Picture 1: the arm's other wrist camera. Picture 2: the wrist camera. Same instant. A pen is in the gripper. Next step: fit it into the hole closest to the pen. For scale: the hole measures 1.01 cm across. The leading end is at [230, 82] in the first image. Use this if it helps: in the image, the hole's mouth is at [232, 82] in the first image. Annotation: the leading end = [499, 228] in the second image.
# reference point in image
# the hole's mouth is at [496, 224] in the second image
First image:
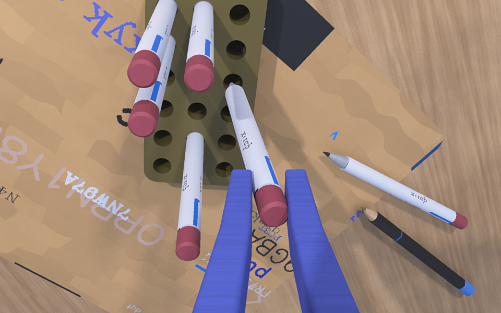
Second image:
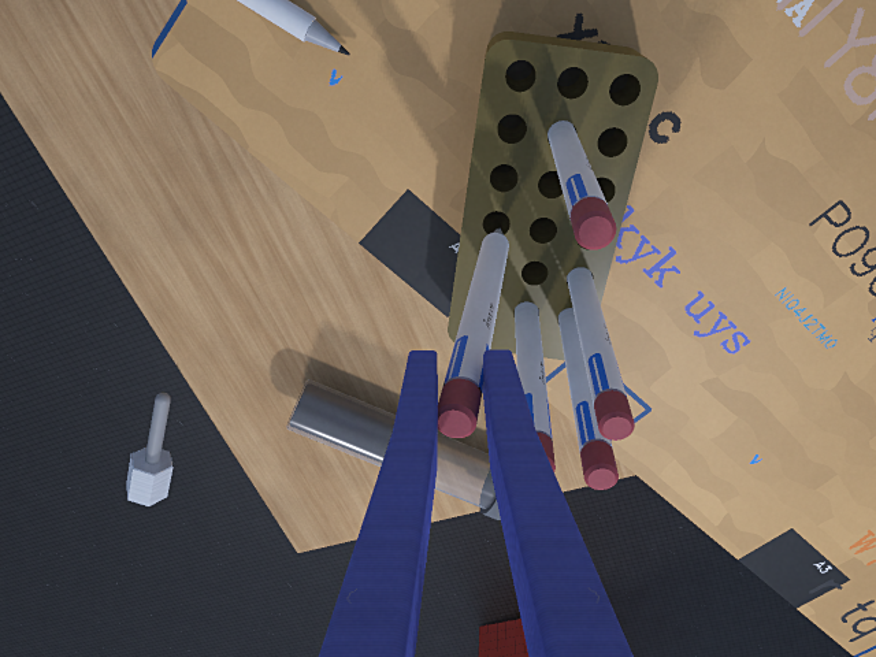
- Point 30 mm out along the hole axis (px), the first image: [235, 106]
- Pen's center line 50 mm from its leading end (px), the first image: [244, 123]
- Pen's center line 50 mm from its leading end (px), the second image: [485, 288]
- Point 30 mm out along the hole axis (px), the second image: [496, 255]
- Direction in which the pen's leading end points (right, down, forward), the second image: [0.16, -0.48, 0.86]
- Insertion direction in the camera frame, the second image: [0.08, -0.48, 0.87]
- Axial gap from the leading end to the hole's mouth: 2.0 mm
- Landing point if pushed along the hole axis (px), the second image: [499, 226]
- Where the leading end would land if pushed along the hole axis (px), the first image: [230, 81]

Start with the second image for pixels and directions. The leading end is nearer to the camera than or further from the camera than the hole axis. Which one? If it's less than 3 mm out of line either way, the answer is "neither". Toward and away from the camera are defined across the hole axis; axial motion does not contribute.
neither

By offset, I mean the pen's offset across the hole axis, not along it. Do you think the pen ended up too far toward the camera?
No

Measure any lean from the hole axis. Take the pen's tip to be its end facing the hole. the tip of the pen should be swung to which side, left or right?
left

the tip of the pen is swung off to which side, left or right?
right

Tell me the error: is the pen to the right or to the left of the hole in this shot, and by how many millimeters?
To the right, 1.1 millimeters

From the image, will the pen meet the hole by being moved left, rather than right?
Yes
